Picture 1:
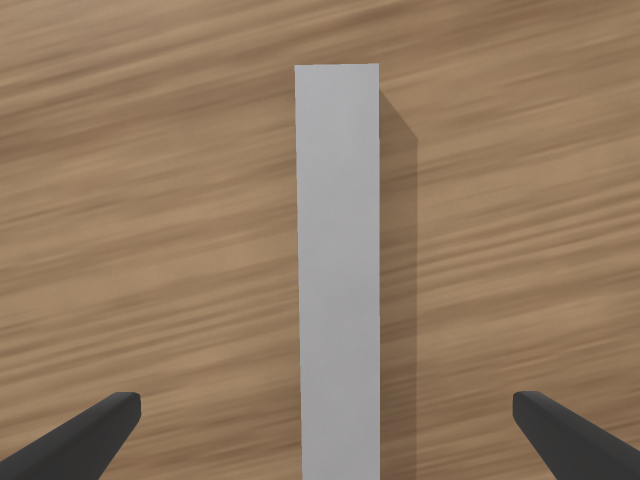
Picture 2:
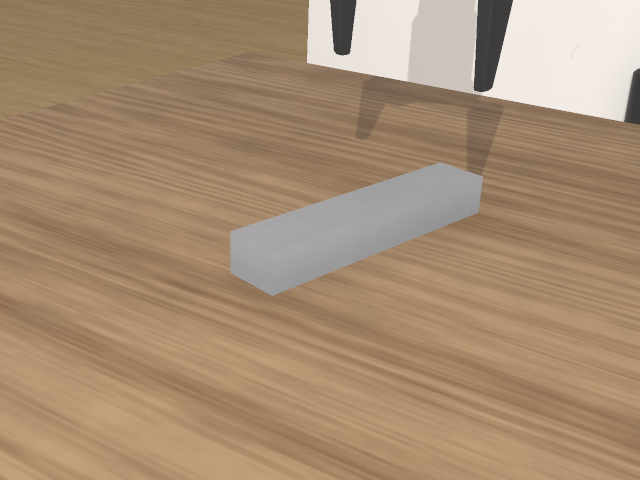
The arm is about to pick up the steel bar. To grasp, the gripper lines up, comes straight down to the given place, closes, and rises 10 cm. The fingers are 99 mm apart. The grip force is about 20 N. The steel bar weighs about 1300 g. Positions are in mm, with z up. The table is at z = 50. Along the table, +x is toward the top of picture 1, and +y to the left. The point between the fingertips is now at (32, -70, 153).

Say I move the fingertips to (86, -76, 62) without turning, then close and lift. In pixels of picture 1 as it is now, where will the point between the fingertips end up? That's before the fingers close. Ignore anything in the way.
(338, 203)

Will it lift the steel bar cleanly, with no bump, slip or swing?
No

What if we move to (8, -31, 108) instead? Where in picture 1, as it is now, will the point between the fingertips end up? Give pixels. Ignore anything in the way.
(218, 412)
